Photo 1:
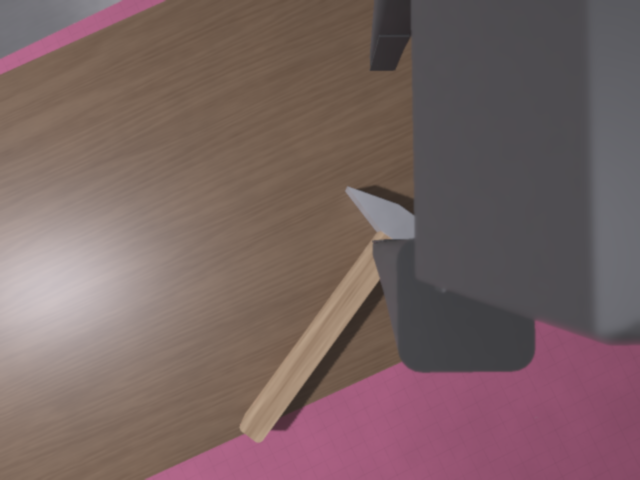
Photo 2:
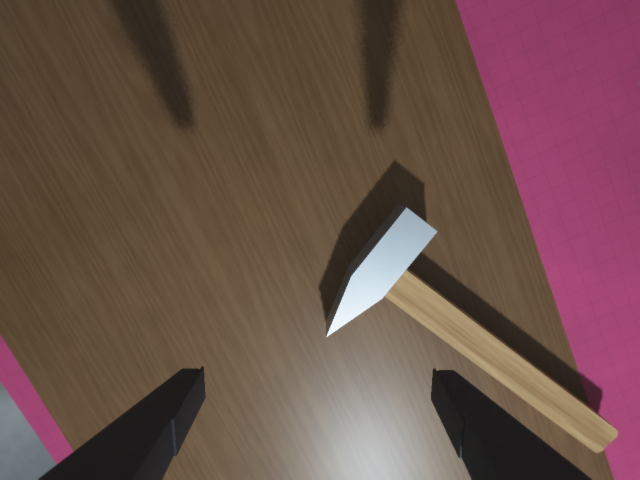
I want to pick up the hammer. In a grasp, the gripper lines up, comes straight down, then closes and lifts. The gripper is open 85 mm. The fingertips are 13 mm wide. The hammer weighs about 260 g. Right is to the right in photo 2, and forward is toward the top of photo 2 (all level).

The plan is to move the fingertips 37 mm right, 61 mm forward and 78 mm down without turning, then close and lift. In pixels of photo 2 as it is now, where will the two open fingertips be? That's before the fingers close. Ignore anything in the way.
[309, 200] and [465, 201]

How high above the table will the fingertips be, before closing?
11 mm

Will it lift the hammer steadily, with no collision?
No
